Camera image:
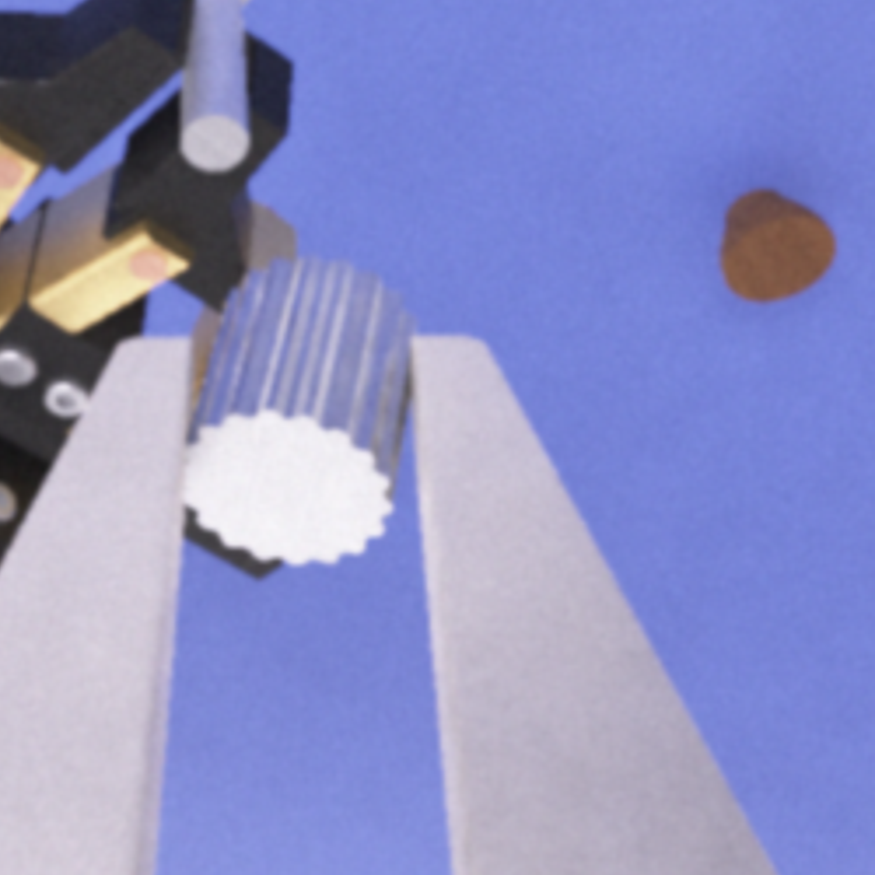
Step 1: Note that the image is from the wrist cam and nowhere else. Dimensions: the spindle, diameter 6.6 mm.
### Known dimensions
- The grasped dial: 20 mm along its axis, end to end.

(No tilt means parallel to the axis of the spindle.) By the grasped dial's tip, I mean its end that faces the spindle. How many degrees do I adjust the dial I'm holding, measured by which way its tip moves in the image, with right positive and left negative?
-12°
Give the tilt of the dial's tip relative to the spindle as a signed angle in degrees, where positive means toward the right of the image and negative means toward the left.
+12°
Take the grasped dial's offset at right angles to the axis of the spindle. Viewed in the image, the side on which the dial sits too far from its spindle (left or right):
Right
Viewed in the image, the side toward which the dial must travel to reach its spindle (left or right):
Left
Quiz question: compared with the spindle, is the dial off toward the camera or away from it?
Away from it
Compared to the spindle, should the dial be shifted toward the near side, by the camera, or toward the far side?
Toward the near side, 6.1 mm.
